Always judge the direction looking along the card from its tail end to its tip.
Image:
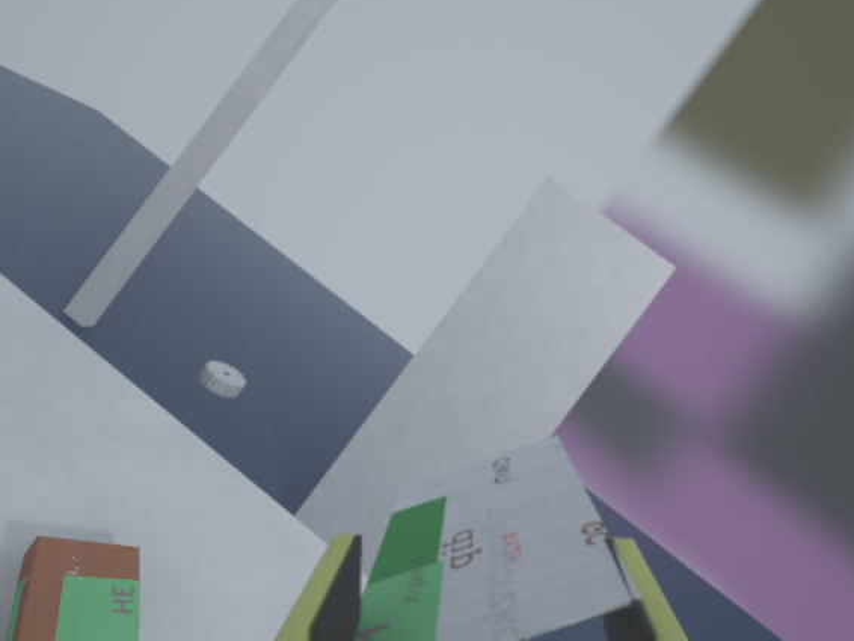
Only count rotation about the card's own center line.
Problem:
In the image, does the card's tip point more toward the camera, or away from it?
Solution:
Away
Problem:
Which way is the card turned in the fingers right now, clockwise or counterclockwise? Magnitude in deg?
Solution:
Counterclockwise, 19°
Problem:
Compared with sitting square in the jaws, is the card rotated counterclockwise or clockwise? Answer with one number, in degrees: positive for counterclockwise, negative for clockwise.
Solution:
+19
